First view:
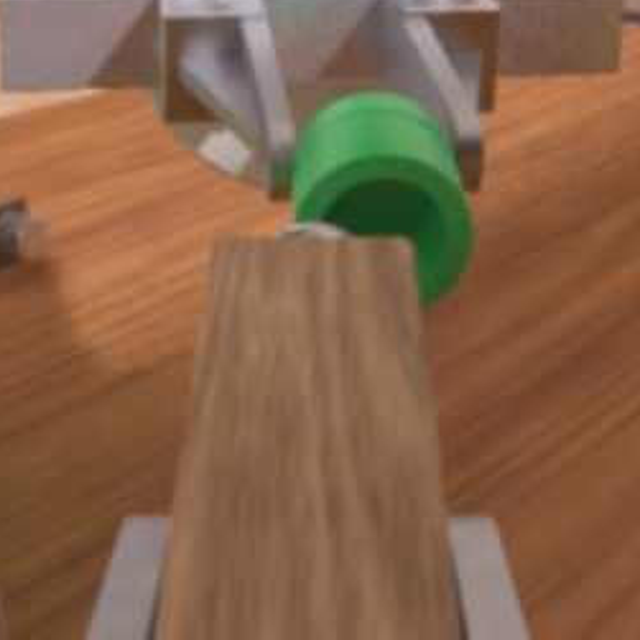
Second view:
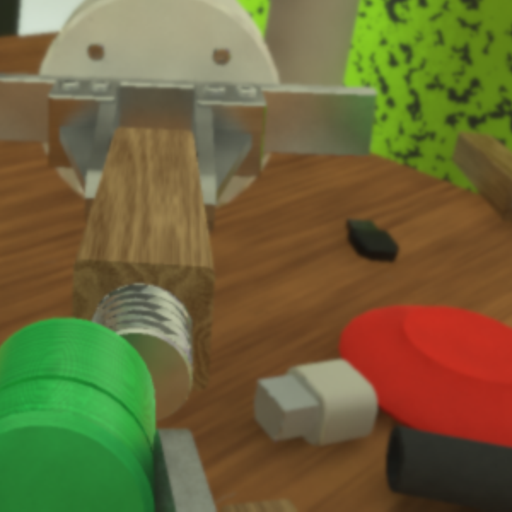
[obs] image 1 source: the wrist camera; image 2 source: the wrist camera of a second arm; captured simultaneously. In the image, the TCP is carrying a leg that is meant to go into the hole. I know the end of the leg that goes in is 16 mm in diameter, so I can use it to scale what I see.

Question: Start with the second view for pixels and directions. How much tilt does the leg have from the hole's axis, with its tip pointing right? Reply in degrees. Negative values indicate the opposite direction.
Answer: -0.5
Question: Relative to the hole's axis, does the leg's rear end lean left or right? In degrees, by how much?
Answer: 0.5° right
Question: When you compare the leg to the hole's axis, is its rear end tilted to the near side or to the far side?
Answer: Near side
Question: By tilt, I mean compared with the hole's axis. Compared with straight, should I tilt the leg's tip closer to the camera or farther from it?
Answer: Closer to the camera.
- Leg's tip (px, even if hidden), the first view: x=312, y=283
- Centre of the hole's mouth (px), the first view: x=383, y=238
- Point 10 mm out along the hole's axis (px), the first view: x=388, y=275
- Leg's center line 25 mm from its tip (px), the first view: x=311, y=377
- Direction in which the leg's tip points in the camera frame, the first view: [-0.03, -0.19, 0.98]
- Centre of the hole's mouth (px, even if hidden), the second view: x=68, y=398
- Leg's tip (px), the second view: x=137, y=377
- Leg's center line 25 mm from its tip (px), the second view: x=143, y=292
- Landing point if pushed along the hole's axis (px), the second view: x=136, y=412
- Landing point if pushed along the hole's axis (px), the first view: x=311, y=248
